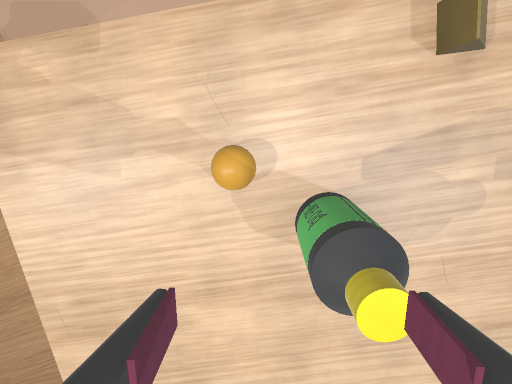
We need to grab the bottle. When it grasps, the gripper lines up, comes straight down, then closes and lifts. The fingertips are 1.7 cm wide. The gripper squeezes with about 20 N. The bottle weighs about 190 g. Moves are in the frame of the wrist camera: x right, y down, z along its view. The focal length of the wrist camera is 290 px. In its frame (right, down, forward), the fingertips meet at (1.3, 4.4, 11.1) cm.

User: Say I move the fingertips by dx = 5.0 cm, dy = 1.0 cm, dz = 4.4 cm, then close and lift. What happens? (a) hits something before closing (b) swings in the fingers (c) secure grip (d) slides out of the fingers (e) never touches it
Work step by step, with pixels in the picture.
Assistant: Open fingertips: (293, 293) and (458, 295)
Their height above the table: 10.9 cm
Way in: clear.
The fingers overlap it by 2.2 cm from their tips.
Width at the pads: 2.8 cm
Once gripped, the pads press on it head-on.
Weight: about 190 g
Center of mass: (343, 248), 0.3 cm horizontally from the middle of where it's gripped
The pads can hold that.
Answer: c

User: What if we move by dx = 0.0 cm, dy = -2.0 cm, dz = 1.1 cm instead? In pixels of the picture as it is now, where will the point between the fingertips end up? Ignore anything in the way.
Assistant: (287, 249)

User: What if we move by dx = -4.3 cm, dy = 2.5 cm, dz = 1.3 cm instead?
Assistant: (186, 355)

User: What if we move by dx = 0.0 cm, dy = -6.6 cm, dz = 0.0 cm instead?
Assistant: (290, 134)

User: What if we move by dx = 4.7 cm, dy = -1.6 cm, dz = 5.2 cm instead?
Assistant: (362, 242)
